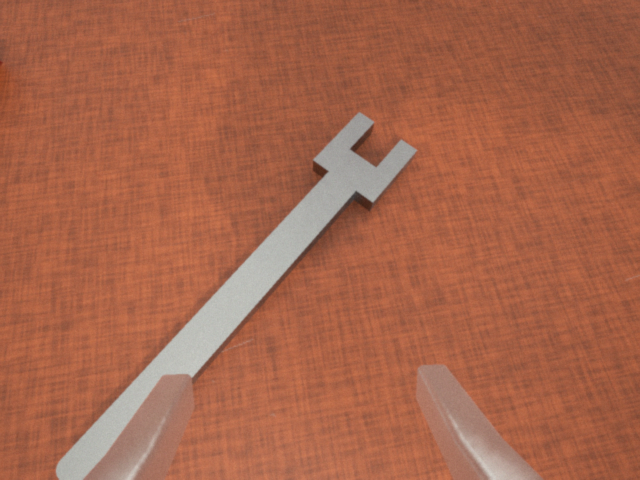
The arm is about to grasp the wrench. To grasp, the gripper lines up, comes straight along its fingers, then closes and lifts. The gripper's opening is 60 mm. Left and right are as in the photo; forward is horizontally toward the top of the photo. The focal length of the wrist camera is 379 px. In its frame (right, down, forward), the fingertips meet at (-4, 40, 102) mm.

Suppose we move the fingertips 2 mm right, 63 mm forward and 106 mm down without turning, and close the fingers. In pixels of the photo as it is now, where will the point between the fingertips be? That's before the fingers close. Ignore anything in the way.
(311, 272)

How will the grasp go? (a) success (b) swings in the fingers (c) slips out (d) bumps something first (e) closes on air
d
